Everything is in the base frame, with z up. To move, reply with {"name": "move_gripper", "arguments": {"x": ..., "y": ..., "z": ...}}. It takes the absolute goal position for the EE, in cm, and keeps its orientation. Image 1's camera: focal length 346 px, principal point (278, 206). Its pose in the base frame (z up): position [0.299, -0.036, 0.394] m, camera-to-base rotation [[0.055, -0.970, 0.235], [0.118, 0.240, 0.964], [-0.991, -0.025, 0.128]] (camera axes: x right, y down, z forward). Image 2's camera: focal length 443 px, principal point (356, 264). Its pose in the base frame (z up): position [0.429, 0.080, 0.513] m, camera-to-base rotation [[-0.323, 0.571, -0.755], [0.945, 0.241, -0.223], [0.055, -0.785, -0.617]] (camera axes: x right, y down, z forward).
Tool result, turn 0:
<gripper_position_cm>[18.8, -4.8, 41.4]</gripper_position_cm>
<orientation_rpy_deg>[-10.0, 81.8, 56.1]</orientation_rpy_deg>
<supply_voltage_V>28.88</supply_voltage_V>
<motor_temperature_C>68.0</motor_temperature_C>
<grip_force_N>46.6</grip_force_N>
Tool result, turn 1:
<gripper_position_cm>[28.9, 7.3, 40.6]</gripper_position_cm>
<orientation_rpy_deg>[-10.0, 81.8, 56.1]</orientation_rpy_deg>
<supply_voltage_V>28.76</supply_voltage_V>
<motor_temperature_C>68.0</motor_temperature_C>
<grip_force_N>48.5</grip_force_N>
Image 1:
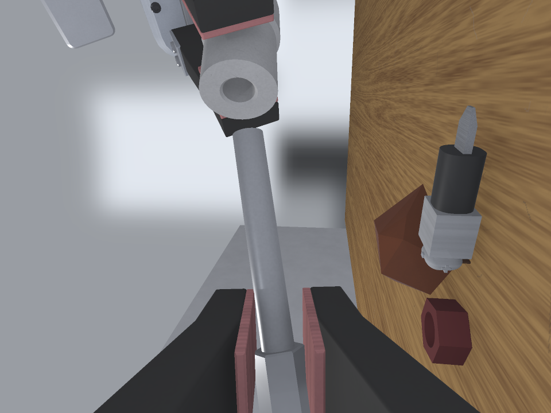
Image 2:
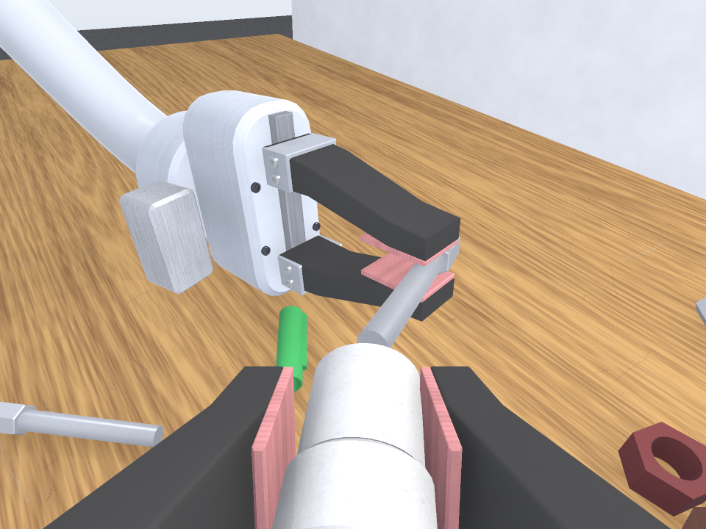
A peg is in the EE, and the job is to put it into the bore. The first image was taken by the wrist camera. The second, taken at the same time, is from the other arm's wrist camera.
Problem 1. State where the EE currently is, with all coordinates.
[28.9, 7.3, 40.6]
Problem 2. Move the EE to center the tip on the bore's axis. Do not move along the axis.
{"name": "move_gripper", "arguments": {"x": 28.9, "y": 7.2, "z": 40.9}}
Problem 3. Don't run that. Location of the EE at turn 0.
[18.8, -4.8, 41.4]
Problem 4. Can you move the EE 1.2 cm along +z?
{"name": "move_gripper", "arguments": {"x": 28.9, "y": 7.3, "z": 41.8}}
